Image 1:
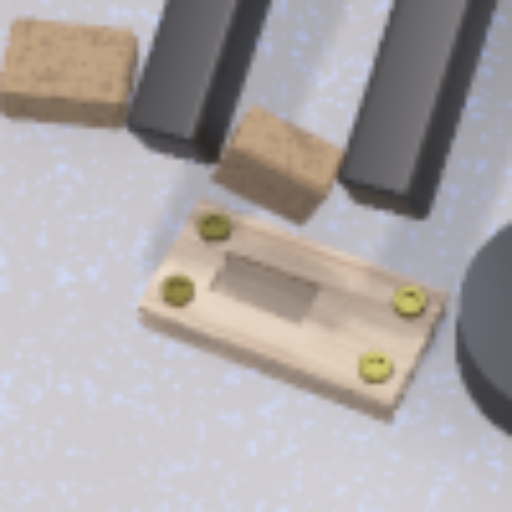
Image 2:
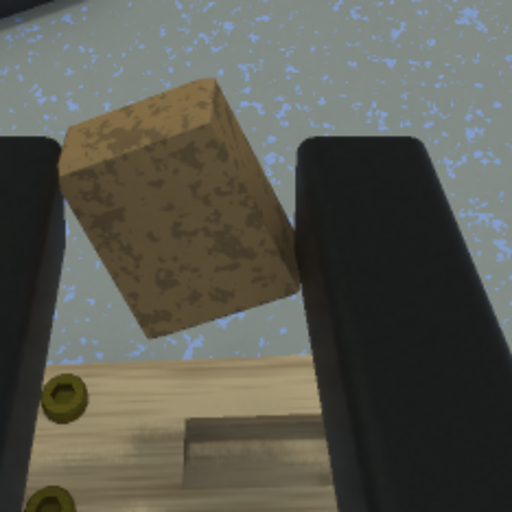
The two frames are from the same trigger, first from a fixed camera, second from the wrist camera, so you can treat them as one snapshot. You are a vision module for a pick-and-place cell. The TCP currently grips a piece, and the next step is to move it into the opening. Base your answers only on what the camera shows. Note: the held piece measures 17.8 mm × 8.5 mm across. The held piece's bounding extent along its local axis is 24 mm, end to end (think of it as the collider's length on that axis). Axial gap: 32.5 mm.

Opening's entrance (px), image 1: (264, 287)
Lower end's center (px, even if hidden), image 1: (264, 183)
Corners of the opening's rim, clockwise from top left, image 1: (229, 250), (322, 286), (300, 325), (207, 289)
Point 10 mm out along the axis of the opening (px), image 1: (264, 257)
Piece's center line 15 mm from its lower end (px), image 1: (281, 162)
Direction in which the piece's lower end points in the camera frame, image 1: [-0.19, 0.18, 0.97]
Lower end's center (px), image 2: (228, 295)
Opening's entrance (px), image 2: (257, 451)
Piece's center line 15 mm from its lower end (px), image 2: (169, 189)
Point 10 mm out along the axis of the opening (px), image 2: (249, 406)
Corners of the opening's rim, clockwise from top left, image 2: (185, 418), (330, 413), (334, 485), (182, 490)
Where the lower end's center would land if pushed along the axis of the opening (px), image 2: (256, 452)
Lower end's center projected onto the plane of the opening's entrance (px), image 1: (266, 287)
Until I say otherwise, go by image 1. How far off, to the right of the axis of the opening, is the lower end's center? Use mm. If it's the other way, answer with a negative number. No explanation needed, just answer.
0.3
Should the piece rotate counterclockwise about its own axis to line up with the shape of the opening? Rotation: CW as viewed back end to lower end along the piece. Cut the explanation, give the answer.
No
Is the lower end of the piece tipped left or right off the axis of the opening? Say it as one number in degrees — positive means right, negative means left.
-11
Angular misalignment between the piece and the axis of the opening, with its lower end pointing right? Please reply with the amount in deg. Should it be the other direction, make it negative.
-11
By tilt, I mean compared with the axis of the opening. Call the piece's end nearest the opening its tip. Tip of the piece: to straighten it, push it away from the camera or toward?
Toward
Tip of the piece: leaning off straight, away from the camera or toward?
Away
